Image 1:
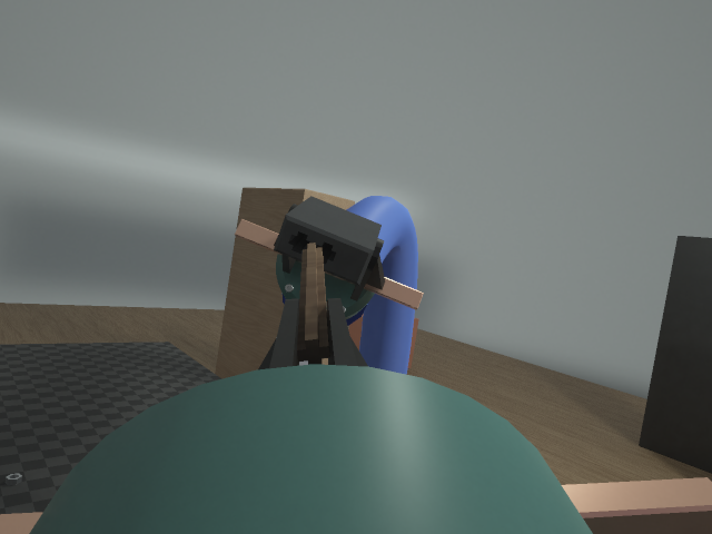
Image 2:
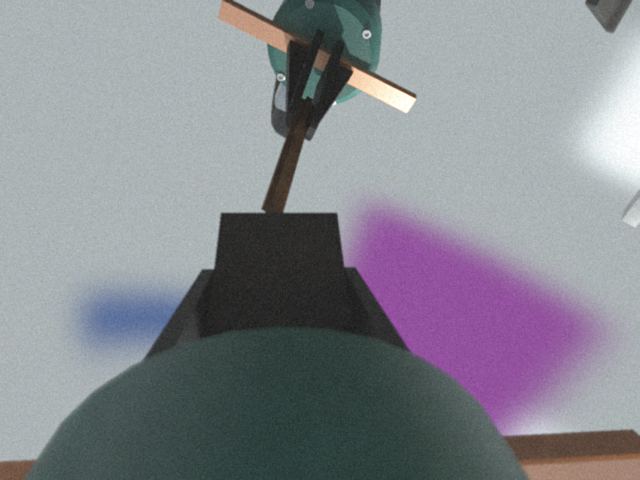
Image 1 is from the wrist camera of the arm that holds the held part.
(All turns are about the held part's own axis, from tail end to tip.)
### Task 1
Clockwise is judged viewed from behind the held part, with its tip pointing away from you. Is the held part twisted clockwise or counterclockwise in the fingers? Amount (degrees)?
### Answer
7° counterclockwise
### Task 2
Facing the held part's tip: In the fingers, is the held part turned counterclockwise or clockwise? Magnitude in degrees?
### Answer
7° clockwise
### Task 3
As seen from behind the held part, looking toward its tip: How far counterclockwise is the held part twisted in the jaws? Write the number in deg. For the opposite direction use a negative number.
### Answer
7
